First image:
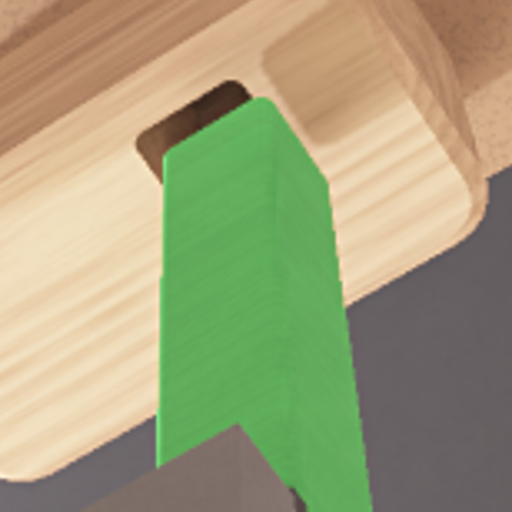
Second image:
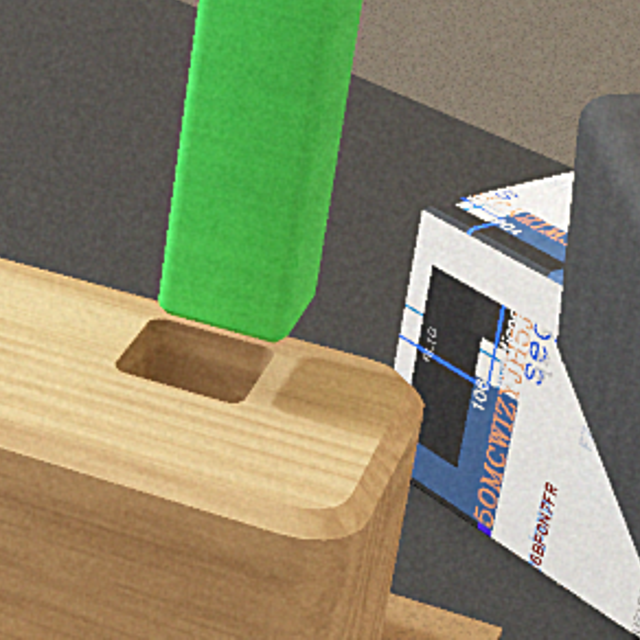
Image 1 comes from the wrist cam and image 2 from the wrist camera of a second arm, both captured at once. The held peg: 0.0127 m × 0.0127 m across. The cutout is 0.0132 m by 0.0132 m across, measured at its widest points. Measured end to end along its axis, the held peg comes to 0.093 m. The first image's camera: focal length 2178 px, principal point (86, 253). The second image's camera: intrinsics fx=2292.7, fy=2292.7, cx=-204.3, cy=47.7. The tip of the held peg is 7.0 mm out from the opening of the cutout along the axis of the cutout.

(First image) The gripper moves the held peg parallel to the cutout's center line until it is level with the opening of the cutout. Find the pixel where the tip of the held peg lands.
(244, 140)

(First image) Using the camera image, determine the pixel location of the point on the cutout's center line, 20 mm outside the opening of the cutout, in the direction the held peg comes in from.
(219, 244)

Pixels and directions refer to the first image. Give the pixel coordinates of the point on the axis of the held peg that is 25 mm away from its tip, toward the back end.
(252, 287)

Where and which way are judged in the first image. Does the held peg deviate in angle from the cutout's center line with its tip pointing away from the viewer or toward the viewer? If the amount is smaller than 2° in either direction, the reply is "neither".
neither

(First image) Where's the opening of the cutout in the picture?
(217, 156)

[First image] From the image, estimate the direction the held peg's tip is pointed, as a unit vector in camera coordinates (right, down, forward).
[0.04, -0.45, 0.89]

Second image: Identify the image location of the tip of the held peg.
(236, 305)

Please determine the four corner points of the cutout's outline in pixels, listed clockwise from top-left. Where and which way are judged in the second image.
(153, 315), (278, 349), (240, 406), (110, 369)

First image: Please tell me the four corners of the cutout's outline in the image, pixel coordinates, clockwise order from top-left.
(128, 139), (236, 73), (305, 172), (198, 236)

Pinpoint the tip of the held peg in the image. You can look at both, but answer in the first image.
(245, 169)

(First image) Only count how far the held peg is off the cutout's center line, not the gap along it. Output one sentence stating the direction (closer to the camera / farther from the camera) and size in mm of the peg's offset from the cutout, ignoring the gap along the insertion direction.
The peg is 1.6 mm closer to the camera.

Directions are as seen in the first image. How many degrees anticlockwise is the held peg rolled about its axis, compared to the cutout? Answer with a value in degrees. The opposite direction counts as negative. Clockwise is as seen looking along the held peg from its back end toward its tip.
0.0

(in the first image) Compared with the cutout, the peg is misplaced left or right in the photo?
Right

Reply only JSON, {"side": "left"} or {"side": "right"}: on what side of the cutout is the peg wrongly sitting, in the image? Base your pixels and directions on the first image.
{"side": "right"}

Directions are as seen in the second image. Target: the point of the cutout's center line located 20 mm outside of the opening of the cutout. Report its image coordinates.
(221, 175)

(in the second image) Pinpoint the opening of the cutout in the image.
(195, 359)

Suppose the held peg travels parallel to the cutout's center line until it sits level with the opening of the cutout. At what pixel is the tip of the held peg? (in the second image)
(226, 368)

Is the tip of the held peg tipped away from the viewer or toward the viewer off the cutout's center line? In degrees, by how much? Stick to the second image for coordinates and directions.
0.0°

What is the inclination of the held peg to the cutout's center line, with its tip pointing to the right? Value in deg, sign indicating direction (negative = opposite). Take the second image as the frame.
0.0
